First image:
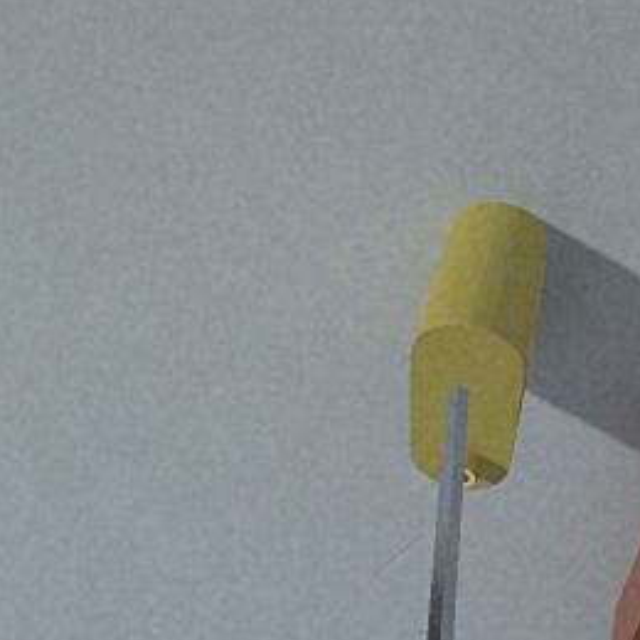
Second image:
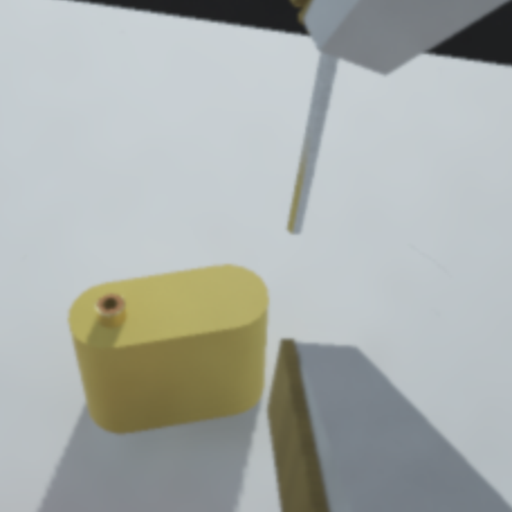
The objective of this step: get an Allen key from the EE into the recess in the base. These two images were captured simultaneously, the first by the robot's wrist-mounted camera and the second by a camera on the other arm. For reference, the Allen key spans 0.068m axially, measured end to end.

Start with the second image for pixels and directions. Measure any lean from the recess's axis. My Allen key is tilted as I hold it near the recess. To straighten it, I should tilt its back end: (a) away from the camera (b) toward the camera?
a
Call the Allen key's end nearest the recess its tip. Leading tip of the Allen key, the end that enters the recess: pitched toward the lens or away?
Away
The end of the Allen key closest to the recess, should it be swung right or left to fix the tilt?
It should be swung right.
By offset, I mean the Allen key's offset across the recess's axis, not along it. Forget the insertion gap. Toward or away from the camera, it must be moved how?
Toward the camera
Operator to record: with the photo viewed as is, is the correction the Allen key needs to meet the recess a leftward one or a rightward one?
Leftward
